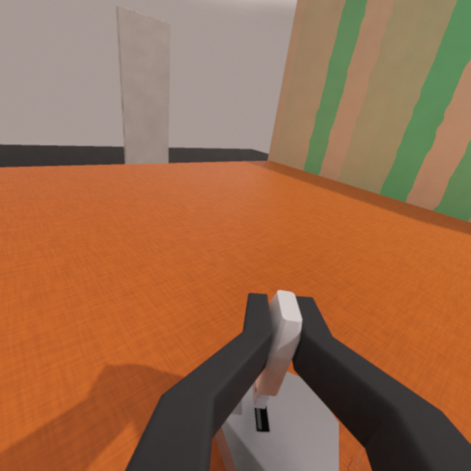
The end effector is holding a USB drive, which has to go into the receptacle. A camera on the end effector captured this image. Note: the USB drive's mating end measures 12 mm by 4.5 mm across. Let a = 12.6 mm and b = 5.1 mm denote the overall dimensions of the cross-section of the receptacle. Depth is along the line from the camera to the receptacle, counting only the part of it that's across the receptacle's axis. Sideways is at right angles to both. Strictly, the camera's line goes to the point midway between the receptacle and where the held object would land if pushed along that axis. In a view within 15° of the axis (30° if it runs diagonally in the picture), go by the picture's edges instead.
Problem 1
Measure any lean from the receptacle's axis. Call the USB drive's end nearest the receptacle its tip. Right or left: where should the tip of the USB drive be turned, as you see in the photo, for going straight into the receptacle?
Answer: right

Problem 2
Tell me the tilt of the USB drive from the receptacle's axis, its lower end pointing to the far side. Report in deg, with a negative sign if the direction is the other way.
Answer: -1

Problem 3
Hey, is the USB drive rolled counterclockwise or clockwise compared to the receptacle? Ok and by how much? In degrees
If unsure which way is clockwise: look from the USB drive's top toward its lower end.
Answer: Clockwise, 2 degrees

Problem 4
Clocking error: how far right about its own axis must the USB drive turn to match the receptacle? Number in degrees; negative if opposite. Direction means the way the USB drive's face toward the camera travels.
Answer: 2

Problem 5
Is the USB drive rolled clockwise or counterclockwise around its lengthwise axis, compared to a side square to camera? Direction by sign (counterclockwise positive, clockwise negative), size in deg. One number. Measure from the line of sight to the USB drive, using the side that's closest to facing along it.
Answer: 22

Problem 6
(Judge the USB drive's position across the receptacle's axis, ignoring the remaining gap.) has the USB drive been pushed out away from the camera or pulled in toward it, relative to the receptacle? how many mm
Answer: pushed out away from the camera, 2.2 mm

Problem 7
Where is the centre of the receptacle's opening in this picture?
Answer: (261, 413)

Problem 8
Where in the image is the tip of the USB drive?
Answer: (258, 392)

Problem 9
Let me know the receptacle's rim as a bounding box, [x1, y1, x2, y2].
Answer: [253, 397, 269, 432]

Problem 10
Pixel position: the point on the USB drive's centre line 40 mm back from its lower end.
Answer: (284, 316)

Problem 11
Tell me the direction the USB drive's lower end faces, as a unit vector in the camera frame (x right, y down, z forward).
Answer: [-0.18, 0.88, 0.44]

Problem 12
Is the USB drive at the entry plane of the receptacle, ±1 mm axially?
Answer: No

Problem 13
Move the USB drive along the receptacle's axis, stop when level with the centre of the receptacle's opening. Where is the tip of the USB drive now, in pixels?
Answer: (254, 404)

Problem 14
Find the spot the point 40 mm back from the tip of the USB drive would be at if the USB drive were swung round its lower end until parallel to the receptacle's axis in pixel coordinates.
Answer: (279, 316)
